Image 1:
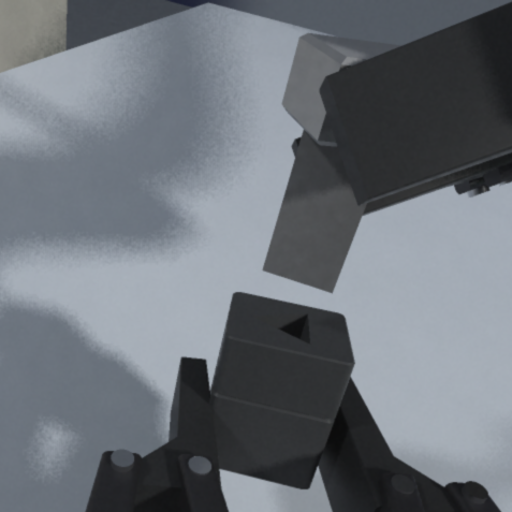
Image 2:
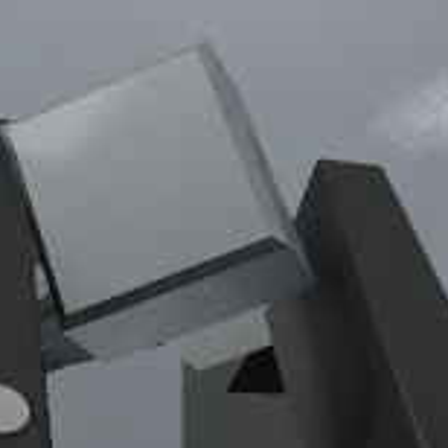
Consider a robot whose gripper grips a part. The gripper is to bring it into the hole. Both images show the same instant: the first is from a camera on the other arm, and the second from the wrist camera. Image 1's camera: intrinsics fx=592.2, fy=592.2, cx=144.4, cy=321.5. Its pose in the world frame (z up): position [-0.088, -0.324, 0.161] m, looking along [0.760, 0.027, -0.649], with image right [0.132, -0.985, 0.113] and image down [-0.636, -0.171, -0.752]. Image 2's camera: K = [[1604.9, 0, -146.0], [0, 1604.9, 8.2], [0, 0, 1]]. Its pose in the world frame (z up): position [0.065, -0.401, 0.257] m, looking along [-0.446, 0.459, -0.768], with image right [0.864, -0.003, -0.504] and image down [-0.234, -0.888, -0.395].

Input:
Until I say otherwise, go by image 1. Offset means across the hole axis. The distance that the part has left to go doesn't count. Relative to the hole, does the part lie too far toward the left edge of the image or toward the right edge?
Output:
It lies too far toward the left edge.
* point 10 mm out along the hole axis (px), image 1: (300, 284)

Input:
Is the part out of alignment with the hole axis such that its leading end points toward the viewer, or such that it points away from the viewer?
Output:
away

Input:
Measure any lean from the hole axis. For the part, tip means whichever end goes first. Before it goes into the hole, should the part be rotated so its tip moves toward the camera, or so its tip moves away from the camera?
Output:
It should be rotated so its tip moves toward the camera.
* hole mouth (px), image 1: (289, 324)
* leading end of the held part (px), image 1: (300, 272)

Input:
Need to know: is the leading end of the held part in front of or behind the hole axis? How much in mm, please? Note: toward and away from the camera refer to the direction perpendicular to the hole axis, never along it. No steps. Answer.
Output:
in front, 3.8 mm

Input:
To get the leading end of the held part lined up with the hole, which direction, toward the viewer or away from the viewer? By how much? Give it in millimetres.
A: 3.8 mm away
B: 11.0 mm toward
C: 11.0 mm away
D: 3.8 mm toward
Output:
A
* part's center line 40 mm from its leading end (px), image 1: (367, 74)

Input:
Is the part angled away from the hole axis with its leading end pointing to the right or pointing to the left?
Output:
left

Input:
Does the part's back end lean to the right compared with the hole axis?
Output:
yes

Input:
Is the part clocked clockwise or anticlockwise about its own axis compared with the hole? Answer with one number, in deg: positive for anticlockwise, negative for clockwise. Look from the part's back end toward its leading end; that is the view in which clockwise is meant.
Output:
19
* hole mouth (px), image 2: (294, 354)
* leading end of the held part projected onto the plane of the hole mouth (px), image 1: (284, 330)
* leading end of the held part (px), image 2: (249, 310)
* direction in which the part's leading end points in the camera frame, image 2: [0.42, 0.40, 0.81]
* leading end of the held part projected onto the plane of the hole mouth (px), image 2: (260, 343)
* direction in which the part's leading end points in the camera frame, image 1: [-0.14, 0.80, 0.58]
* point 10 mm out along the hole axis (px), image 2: (287, 331)
